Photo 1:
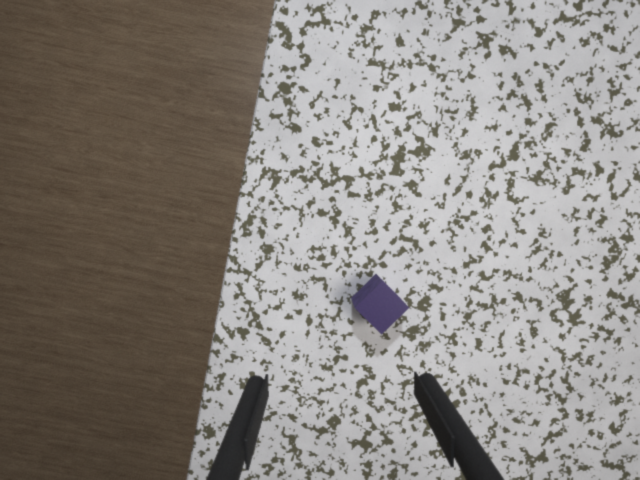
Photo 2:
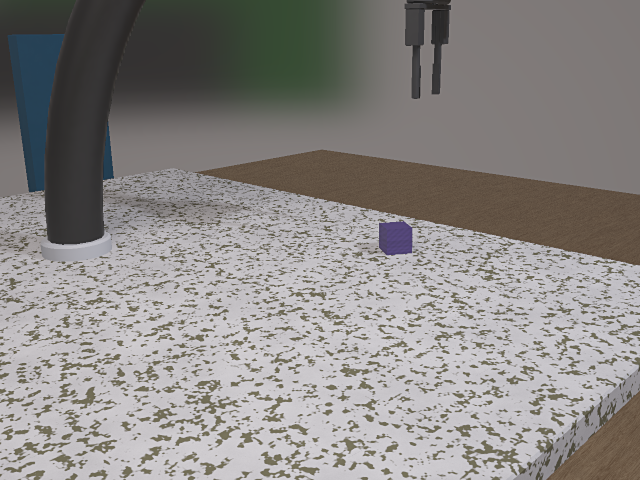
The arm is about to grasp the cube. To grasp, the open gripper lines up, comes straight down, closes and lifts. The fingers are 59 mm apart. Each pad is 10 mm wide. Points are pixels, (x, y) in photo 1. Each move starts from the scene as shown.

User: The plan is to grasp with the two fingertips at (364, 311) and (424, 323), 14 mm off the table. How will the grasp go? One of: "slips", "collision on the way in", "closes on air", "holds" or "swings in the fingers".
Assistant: collision on the way in

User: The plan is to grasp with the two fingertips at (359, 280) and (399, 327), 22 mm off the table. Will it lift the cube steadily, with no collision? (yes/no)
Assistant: yes

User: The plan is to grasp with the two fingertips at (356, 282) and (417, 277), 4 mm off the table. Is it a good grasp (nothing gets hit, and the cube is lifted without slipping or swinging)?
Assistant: No.
